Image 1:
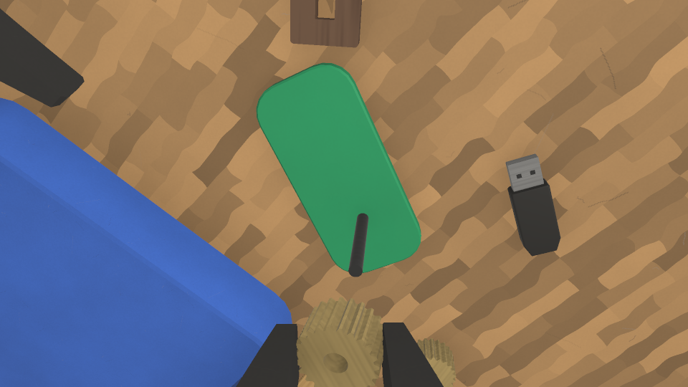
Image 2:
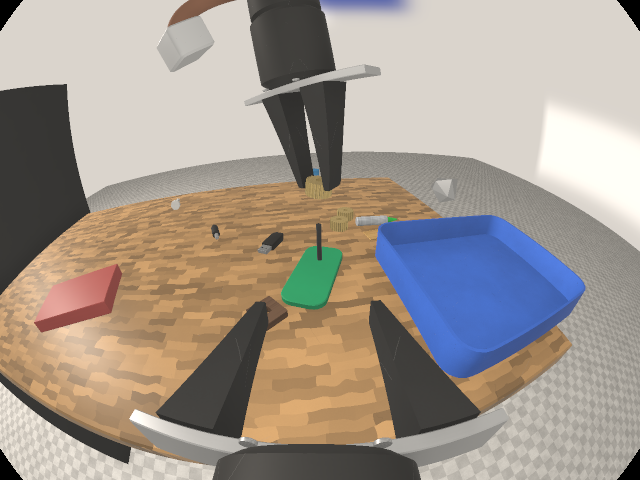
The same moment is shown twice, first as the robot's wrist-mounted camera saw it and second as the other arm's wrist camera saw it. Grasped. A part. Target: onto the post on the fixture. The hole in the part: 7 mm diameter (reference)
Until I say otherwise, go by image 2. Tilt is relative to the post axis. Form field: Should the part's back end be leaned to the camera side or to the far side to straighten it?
The back end should be leaned 6° to the far side.
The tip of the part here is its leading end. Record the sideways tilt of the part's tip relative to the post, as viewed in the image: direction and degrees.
Left, 7°
